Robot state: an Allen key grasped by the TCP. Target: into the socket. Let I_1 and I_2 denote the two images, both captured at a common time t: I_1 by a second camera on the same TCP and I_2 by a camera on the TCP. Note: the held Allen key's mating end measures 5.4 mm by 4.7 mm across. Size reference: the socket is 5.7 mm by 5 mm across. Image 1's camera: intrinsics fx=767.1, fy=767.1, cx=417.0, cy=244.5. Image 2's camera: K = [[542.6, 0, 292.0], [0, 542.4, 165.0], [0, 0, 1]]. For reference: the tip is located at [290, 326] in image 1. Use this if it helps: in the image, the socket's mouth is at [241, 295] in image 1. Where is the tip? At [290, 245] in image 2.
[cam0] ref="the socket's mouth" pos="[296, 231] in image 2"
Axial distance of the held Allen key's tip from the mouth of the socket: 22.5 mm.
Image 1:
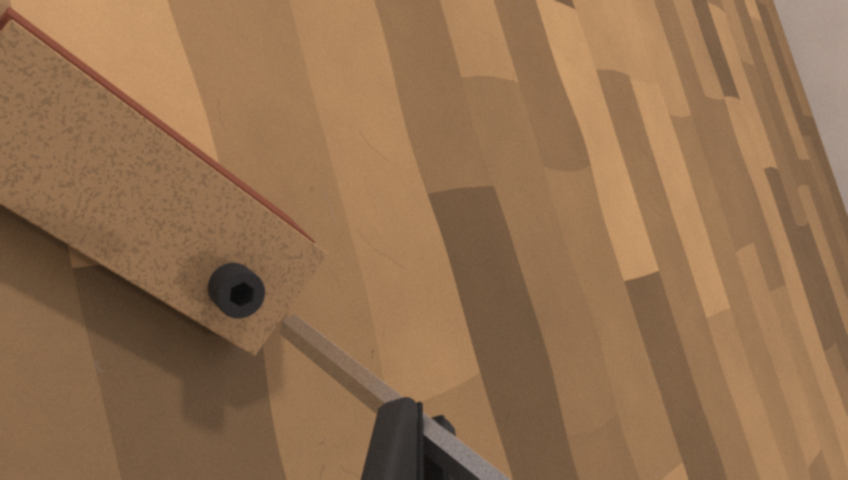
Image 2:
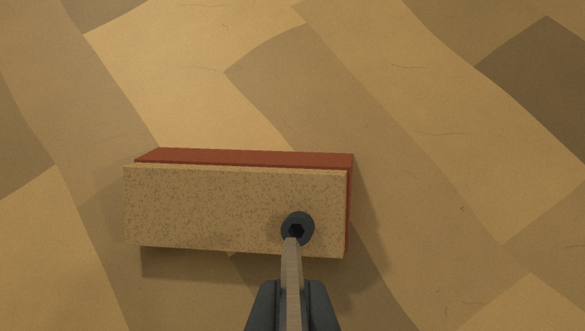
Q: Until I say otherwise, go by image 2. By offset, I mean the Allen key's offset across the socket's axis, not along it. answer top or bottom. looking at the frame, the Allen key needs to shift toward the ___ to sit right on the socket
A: bottom

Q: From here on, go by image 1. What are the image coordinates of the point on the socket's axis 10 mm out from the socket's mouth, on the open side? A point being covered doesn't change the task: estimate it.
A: [257, 308]

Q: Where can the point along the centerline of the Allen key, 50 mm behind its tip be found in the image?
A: [457, 459]

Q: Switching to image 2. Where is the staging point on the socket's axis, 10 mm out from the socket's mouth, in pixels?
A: [291, 239]

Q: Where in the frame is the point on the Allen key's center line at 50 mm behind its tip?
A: [293, 311]

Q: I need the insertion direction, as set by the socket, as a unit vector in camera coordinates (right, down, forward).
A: [0.16, -0.12, 0.98]

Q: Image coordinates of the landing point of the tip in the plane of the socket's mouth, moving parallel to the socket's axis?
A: [301, 227]

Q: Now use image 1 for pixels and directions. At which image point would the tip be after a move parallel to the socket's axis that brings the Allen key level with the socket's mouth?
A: [253, 293]

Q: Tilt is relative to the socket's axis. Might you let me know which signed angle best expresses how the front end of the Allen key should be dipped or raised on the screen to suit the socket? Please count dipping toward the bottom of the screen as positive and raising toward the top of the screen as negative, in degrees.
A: +6°

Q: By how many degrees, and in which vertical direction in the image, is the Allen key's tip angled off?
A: 6° up
